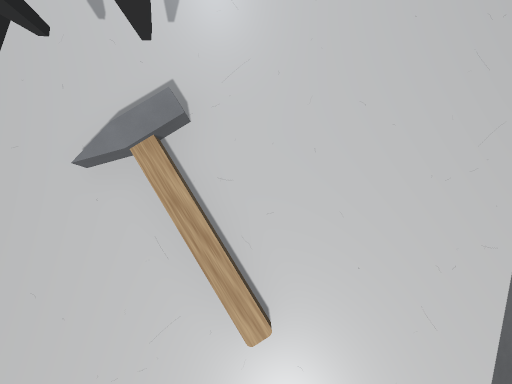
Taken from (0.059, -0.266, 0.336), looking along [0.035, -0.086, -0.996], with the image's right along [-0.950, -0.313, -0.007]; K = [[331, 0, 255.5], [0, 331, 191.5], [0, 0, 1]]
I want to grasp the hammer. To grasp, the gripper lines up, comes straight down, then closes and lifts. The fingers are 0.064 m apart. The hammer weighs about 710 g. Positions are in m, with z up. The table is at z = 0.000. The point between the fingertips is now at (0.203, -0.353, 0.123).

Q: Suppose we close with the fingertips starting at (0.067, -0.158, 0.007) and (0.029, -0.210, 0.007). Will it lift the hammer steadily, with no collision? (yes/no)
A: no
